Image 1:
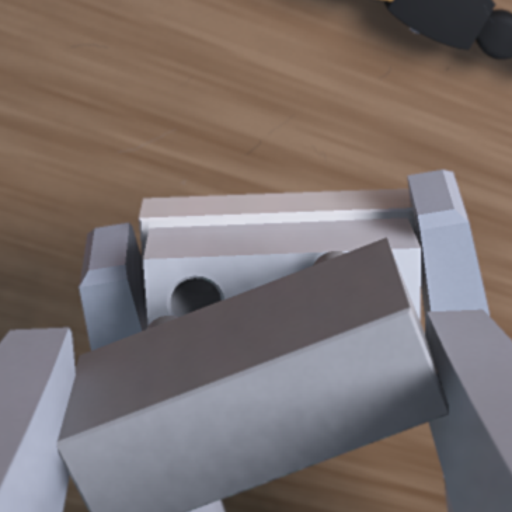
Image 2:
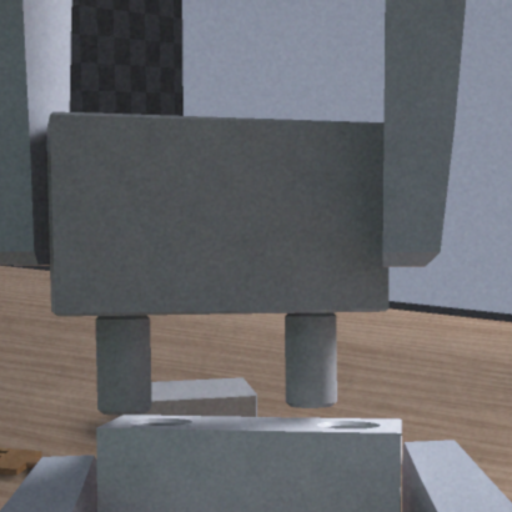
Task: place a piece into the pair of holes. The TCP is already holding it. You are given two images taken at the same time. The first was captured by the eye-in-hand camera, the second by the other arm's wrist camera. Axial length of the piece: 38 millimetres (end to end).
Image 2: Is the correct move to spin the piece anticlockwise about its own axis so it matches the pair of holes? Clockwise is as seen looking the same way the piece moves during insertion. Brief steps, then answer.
Across its leading end, its midline runs from (98, 413) to (334, 404)
Matched to the pair of holes, that would run from (103, 409) to (339, 409)
So it's rolled about 20° anticlockwise
Answer: No
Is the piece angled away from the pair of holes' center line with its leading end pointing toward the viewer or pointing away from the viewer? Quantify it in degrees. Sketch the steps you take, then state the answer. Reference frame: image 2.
If it were straight, the piece would be seen about 83° from end-on
It's seen about 84° from end-on
Its tail end leans 84 - 83 = 1° away from the viewer, so its leading end points toward the viewer
Answer: Toward, 1°
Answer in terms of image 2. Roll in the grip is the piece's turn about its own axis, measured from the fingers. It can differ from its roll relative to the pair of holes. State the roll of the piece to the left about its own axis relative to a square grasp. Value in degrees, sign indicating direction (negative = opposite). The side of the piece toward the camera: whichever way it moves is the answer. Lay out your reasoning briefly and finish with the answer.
Across its leading end, its midline runs from (98, 413) to (334, 404)
Square in the fingers, that would run from (103, 409) to (339, 409)
So it's rolled about 20° to the right
Answer: -20
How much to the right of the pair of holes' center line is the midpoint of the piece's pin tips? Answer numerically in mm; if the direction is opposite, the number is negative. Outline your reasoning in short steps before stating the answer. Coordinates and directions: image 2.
Leading end at (220, 409), pair of holes at (254, 423)
Gap along the axis ≈ 1.9 mm
Pushed straight in, it lands at (220, 422)
Its miss has a component of 34.3 px to the left
Scale that way ≈ 7.34 px/mm
Offset = 34.3 / 7.34 = 4.7 mm
Answer: -4.7
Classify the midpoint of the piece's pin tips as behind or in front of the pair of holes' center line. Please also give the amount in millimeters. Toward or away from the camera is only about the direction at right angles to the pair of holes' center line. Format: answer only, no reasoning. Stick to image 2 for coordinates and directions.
Behind, 0.8 mm
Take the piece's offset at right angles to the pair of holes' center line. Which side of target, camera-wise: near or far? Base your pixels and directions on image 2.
Far.
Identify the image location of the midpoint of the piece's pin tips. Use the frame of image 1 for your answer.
(252, 304)
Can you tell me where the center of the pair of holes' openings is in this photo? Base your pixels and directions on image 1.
(284, 299)
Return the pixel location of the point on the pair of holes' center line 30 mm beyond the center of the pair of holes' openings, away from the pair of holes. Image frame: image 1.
(294, 390)
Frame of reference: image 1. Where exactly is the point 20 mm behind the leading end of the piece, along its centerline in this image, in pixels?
(253, 363)
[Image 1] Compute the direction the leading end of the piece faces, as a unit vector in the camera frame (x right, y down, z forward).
[-0.07, -0.35, 0.94]
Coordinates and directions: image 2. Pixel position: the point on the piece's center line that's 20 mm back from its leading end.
(218, 262)
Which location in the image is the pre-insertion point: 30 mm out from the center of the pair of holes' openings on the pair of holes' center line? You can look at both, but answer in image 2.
(254, 201)
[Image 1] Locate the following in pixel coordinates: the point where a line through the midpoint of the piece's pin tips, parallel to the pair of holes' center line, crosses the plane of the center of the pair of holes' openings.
(252, 300)
